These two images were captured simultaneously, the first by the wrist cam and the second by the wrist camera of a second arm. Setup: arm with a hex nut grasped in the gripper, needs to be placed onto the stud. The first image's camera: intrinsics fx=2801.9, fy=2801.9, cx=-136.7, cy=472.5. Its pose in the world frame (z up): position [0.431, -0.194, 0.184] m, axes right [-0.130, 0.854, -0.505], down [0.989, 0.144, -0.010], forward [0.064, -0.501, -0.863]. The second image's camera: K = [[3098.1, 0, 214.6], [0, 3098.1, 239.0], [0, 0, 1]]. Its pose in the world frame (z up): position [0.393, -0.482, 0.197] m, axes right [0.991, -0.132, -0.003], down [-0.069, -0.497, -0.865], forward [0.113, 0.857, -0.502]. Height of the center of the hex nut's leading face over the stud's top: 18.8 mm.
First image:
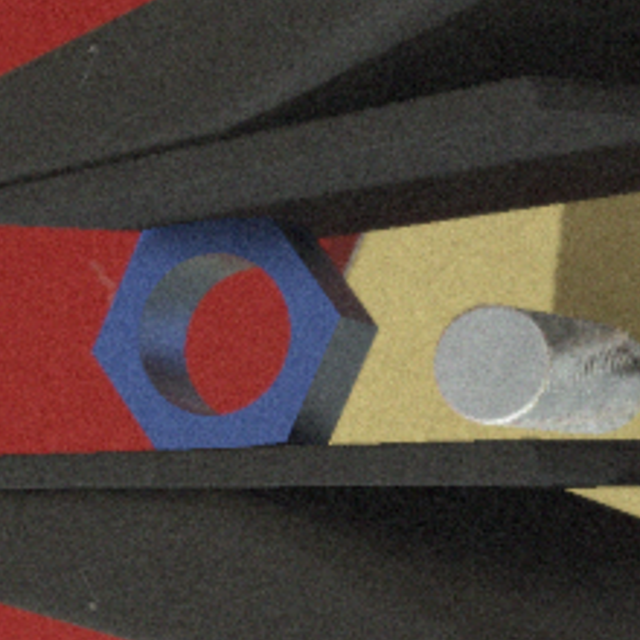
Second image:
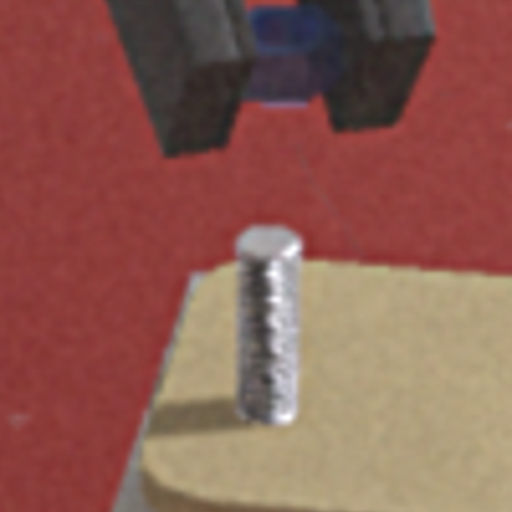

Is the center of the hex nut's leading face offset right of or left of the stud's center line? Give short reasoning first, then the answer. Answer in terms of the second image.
Leading end at (282, 80), stud at (268, 241)
Gap along the axis ≈ 18.8 mm
Pushed straight on, it lands at (280, 263)
Its miss has a component of 13.0 px right
Scale that way ≈ 10.85 px/mm
Offset = 13.0 / 10.85 = 1.2 mm
Answer: right
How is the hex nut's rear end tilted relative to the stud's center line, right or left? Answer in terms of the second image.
left
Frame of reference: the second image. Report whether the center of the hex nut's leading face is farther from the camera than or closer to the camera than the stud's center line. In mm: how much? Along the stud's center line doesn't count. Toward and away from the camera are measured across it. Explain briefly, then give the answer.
The second image: leading end at (282, 80), stud at (268, 241)
The first image: leading end at (258, 345), stud at (489, 363)
Let g be the gap along the axis, d the offset away from the second image's camera, and s the offset to the right in the second image
s ≈ 1.2 mm
In the second image it looks 14.3 mm out along the axis: 0.86 g + 0.5 d = 14.3
In the first image it looks 9.8 mm out along the axis: 0.31 g - 0.94 d + 0.14 s = 9.8
Solving: g = 19.0 mm, d = -4.0 mm
Answer: 4.0 mm closer
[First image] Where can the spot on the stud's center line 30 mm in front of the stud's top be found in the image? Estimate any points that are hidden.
(248, 330)
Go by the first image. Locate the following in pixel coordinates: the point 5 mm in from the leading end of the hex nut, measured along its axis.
(214, 334)
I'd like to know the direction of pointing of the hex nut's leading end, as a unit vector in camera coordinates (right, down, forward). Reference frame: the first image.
[0.49, 0.05, 0.87]
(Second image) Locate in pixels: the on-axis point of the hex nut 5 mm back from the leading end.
(280, 29)
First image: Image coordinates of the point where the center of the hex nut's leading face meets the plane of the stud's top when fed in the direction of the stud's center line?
(405, 364)
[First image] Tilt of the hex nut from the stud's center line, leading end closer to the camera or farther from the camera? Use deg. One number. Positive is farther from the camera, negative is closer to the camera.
1
